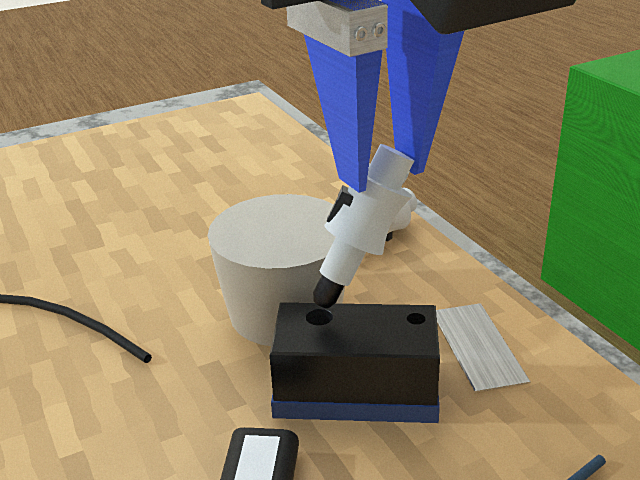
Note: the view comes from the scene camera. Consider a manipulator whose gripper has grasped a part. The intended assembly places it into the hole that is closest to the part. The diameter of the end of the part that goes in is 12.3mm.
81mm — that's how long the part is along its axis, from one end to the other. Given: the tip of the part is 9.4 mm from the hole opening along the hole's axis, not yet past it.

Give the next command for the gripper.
Tilt the part's rear end 28° to the left and 16° nearer to the camera, pivoting on its lower end. Shift the part 1.2 mm to the left and 2.2 mm further from the camera. Then slide it straight in.
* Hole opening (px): (319, 316)
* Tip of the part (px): (321, 303)
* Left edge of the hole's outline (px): (305, 317)
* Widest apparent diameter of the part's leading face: 17 px
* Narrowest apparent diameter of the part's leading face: 5 px
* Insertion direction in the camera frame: [0.03, 0.85, 0.53]
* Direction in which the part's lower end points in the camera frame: [-0.43, 0.87, 0.23]
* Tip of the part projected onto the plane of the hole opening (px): (321, 319)
